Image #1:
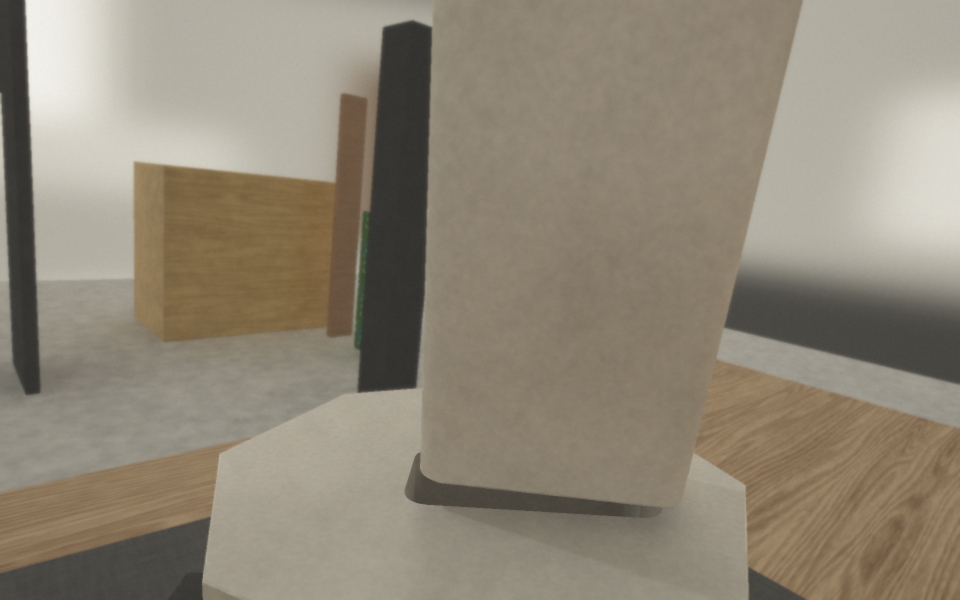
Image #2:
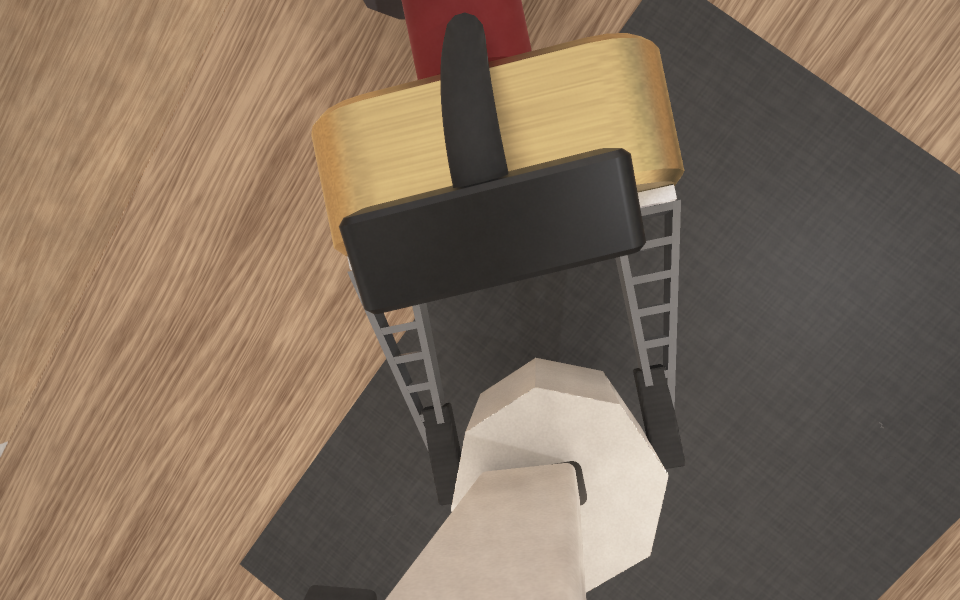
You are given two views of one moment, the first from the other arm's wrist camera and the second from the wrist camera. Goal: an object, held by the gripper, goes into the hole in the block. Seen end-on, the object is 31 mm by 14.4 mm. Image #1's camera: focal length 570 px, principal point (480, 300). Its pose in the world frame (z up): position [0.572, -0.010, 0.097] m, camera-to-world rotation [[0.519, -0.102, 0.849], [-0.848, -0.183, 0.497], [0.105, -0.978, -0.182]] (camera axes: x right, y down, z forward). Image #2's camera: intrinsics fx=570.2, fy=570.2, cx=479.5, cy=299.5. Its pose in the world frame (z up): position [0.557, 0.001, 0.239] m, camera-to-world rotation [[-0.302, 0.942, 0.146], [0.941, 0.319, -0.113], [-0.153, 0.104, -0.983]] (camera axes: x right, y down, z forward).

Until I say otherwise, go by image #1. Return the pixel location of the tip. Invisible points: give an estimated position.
(547, 462)
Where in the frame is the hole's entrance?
(530, 479)
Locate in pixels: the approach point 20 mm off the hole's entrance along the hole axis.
(540, 331)
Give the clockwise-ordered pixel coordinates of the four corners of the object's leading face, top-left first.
(443, 424), (652, 446), (672, 509), (427, 481)
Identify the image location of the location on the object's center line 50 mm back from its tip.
(603, 26)
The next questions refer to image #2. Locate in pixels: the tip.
(528, 489)
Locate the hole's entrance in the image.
(535, 489)
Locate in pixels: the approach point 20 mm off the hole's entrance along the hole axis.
(535, 518)
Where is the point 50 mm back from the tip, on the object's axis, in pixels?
(513, 539)
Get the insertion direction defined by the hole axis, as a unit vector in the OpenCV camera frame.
[0.10, -0.09, 0.99]
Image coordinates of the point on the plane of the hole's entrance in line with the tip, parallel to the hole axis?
(528, 485)
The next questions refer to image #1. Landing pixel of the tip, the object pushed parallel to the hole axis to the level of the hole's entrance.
(545, 488)
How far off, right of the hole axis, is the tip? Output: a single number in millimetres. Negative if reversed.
2.1
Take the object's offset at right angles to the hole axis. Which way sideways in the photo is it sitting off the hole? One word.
right
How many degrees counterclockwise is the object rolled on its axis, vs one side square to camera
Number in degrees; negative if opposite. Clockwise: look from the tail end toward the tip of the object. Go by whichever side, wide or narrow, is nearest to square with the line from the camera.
5.6
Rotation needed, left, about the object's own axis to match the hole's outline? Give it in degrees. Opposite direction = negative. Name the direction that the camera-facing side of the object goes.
-3.0
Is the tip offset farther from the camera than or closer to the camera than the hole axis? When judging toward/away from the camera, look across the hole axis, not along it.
closer
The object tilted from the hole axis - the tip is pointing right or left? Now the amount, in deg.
left, 2.2°
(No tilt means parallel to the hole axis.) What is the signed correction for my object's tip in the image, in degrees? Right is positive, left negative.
2.2°
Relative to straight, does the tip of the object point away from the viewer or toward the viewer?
away
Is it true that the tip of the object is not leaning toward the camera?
Yes
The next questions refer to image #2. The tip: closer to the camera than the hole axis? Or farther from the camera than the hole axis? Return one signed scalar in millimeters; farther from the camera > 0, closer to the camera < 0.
-1.5
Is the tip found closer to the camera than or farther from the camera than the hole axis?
closer
